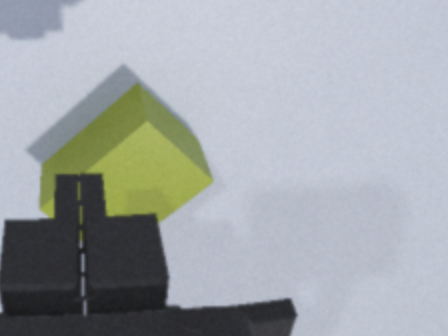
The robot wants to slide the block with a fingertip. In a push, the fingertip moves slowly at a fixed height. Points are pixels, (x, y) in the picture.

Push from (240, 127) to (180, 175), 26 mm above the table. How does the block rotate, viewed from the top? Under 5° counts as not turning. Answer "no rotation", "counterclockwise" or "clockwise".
clockwise
